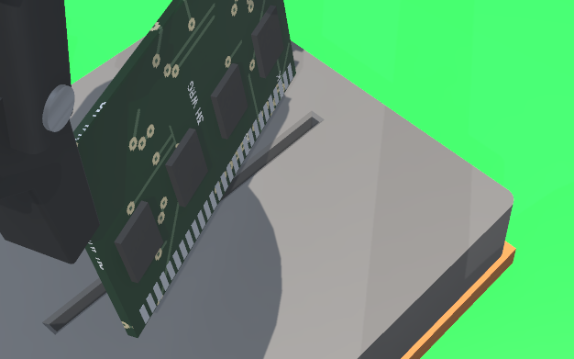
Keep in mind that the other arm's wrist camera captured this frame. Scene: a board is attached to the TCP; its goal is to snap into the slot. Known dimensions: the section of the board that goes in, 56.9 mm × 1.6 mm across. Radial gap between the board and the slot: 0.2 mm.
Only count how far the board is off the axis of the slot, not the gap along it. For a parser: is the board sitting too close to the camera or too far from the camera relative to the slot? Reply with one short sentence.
It is too close to the camera.

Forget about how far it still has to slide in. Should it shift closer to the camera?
No

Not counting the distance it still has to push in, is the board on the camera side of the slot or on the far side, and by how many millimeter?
On the camera side, 2 mm.

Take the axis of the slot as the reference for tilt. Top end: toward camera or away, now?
away

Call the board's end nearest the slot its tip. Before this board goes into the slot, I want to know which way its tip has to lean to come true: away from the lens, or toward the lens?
Away from the lens

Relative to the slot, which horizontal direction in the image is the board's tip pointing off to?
Right

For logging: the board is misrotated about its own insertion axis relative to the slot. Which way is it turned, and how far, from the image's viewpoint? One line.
counterclockwise 21.4 degrees

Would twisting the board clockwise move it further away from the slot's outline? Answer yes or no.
No

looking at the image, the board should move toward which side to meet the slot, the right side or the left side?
the left side

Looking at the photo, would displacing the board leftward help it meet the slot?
Yes

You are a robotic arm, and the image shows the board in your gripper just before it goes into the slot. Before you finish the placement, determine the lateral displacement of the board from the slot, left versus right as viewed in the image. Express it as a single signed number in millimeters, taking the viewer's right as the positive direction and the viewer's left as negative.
+5 mm
